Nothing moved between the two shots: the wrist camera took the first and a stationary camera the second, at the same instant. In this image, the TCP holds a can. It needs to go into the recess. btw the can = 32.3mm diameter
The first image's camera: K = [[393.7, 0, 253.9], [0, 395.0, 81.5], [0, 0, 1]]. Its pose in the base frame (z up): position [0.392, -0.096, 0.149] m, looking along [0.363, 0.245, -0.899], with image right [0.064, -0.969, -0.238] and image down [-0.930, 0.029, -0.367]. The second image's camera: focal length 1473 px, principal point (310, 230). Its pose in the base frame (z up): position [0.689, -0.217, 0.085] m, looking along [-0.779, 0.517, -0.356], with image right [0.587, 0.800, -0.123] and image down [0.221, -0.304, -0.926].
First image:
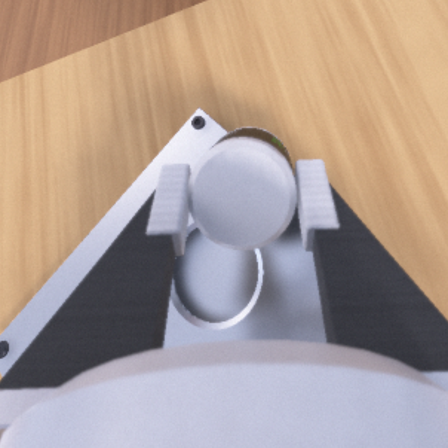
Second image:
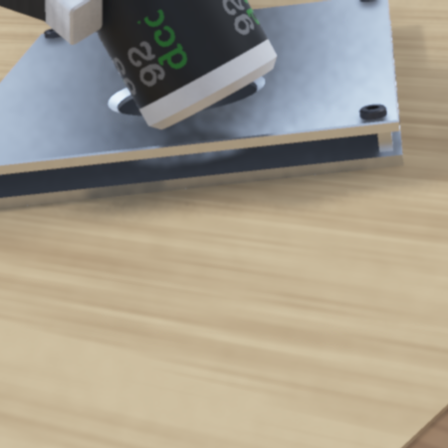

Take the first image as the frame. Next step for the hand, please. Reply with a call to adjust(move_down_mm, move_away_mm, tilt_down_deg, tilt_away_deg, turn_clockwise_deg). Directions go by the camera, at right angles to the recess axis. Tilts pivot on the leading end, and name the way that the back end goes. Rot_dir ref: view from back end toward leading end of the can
adjust(39.5, 9.4, -19, 14, 0)
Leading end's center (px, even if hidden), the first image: (250, 167)
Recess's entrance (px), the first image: (213, 270)
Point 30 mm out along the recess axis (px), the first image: (181, 276)
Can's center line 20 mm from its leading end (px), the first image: (246, 179)
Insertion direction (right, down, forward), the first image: [0.24, 0.37, 0.90]
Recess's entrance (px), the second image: (186, 91)
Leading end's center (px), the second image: (217, 98)
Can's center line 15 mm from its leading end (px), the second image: (184, 38)
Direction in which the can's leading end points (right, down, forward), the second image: [0.47, 0.87, 0.15]
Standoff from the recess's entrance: 8.0 mm
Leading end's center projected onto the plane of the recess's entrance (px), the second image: (222, 133)
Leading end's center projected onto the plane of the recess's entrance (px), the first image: (255, 170)
